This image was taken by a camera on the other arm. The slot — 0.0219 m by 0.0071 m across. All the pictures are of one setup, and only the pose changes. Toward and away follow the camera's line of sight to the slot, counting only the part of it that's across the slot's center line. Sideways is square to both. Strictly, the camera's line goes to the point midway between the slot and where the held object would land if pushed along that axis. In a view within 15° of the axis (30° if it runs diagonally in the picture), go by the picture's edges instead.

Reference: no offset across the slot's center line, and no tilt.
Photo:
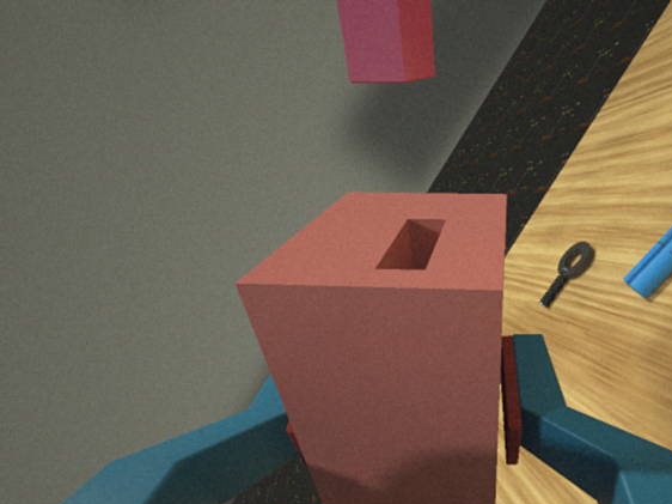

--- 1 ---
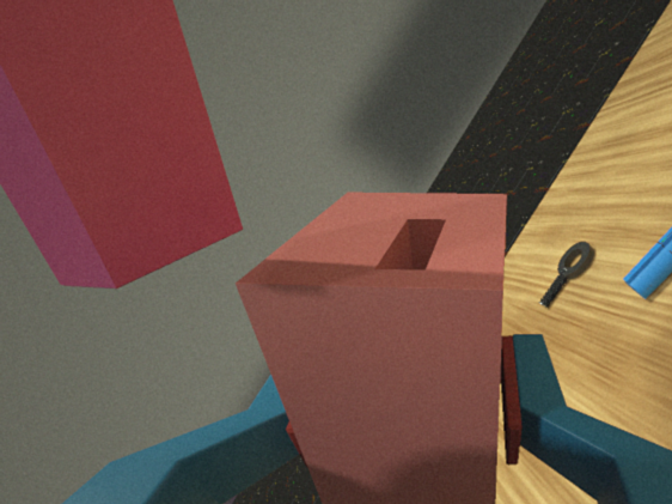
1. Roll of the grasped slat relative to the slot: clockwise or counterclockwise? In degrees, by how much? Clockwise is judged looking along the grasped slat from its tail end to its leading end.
Clockwise, 2°
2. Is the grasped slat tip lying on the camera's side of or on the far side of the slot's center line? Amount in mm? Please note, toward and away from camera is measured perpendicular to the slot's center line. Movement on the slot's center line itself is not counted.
Camera's side, 4 mm
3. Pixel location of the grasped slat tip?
(168, 253)

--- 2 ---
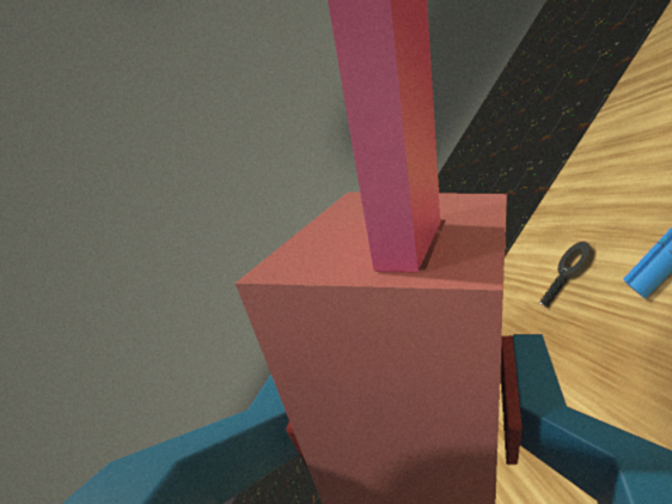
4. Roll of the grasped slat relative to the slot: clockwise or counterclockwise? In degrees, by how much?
0°
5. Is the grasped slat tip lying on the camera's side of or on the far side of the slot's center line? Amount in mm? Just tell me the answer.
Camera's side, 2 mm
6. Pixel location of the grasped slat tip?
(411, 244)

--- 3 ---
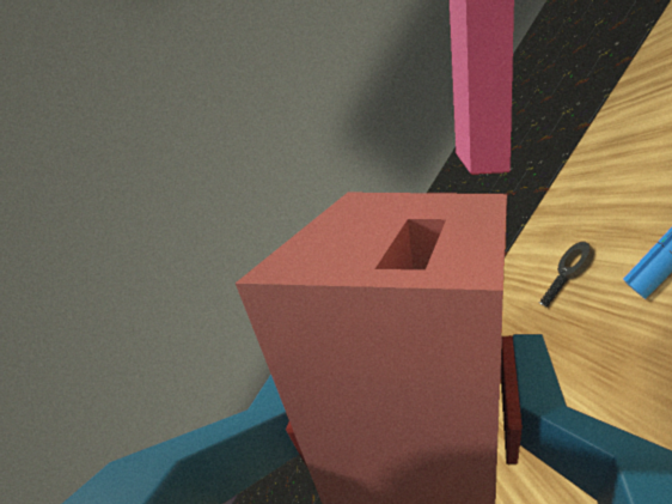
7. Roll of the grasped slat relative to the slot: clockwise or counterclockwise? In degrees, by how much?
Counterclockwise, 12°
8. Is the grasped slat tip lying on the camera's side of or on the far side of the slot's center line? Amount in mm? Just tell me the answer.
Far side, 12 mm
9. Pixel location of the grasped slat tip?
(479, 162)

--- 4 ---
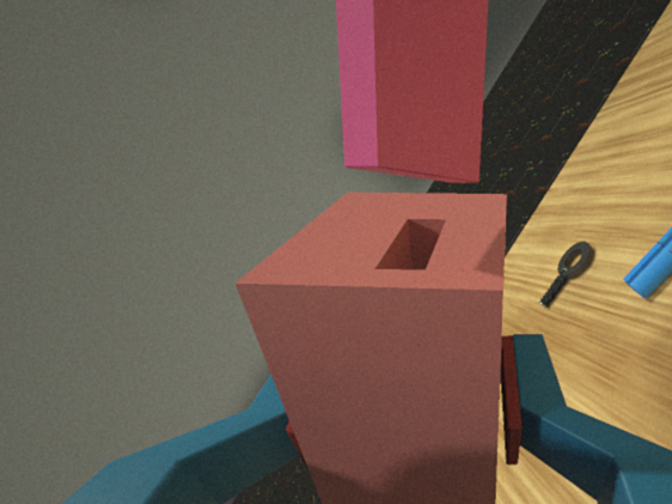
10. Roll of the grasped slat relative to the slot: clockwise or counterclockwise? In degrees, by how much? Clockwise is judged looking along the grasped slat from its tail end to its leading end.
Clockwise, 31°
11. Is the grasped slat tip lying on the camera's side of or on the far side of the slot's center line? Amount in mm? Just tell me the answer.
Camera's side, 2 mm
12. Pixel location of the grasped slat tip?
(419, 176)

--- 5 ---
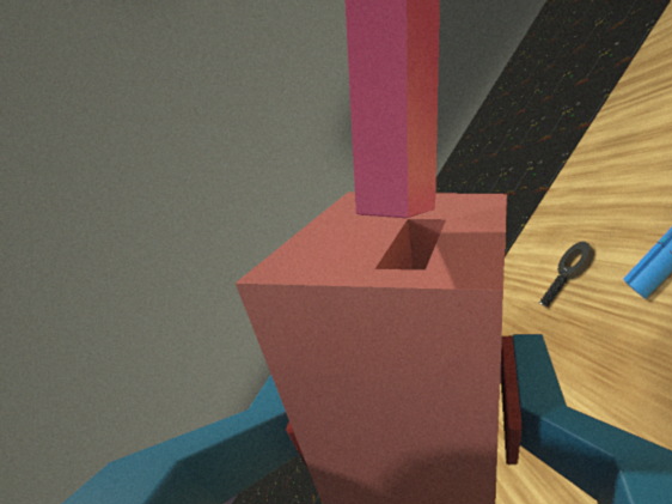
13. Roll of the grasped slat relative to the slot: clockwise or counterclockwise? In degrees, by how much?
0°
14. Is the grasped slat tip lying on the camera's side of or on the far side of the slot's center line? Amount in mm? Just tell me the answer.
Camera's side, 5 mm
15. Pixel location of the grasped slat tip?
(402, 212)

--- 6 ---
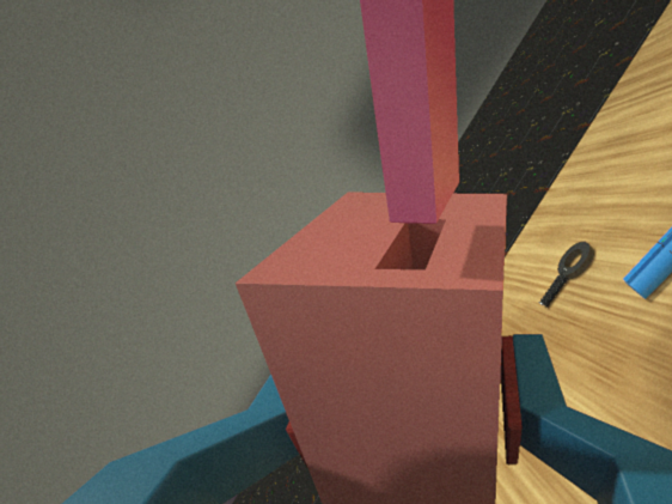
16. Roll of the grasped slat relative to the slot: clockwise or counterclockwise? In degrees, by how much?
Clockwise, 2°
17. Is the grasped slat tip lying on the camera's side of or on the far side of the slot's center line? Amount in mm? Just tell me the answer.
Camera's side, 2 mm
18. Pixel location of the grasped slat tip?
(429, 200)

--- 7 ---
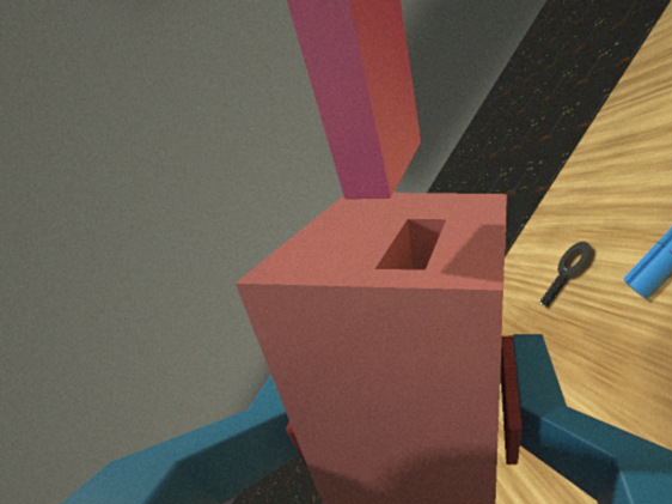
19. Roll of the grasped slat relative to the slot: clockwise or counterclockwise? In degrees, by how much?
Clockwise, 1°
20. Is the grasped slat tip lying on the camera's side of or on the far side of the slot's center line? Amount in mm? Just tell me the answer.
Far side, 1 mm
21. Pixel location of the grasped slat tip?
(387, 168)
